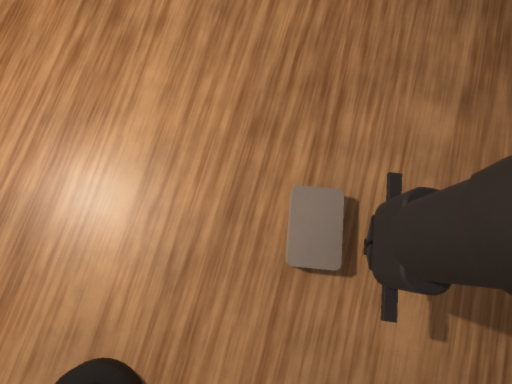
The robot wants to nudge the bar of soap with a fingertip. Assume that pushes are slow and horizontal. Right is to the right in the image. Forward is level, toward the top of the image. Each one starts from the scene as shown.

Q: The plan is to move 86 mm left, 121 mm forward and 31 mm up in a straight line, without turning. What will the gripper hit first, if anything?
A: The bar of soap

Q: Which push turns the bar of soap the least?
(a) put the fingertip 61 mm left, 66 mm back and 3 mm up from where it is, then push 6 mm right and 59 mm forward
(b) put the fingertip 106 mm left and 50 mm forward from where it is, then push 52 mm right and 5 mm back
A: (a)

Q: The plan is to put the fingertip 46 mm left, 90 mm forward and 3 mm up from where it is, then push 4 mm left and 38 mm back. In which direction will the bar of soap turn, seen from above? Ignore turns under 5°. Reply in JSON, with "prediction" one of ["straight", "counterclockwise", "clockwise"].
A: {"prediction": "straight"}

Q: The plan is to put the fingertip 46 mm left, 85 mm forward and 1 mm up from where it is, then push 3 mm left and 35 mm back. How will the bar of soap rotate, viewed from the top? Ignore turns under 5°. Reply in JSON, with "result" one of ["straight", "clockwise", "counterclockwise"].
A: {"result": "straight"}

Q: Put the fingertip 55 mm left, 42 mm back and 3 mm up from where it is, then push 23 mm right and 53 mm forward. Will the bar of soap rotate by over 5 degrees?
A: Yes.
